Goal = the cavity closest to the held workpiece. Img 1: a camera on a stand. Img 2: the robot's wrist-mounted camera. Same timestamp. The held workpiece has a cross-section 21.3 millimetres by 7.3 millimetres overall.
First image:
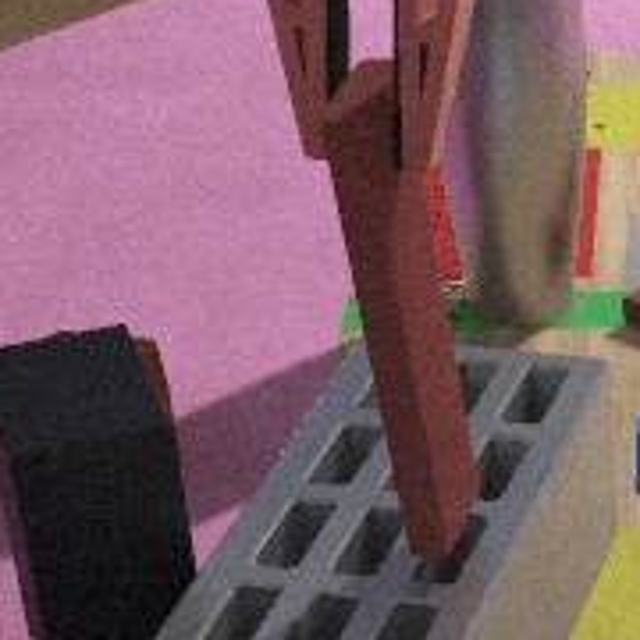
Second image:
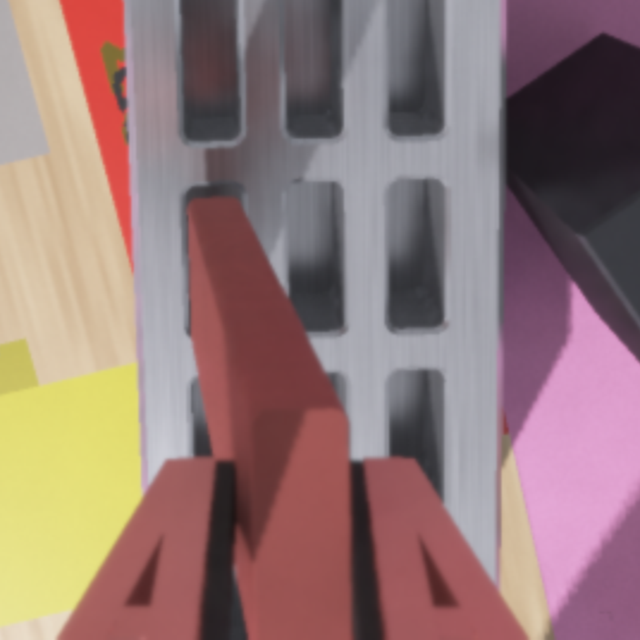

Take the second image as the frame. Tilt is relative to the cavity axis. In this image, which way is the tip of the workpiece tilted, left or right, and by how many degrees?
Left, 4 degrees
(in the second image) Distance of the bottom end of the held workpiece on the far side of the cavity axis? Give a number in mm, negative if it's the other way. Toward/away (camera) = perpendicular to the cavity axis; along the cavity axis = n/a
0
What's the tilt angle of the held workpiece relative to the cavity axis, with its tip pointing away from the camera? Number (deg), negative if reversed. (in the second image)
4
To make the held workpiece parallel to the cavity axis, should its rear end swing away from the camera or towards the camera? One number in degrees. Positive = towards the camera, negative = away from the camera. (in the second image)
-4
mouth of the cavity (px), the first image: (448, 547)
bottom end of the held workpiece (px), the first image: (445, 522)
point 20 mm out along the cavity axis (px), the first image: (439, 449)
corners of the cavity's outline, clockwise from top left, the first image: (444, 513), (487, 517), (451, 583), (406, 578)
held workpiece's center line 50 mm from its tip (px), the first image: (396, 272)
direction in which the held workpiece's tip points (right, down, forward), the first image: [0.10, 0.77, 0.63]
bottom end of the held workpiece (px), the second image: (216, 273)
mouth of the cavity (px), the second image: (215, 262)
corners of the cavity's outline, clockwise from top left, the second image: (184, 186), (242, 185), (246, 335), (189, 337)
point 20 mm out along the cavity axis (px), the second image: (217, 310)
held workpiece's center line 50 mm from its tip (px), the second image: (255, 398)
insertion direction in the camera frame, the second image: [-0.03, -0.16, 0.99]
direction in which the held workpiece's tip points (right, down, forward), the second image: [-0.09, -0.08, 0.99]
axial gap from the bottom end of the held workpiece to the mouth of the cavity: 5 mm
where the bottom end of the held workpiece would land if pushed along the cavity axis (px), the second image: (215, 262)
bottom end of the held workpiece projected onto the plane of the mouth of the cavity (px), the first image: (448, 547)
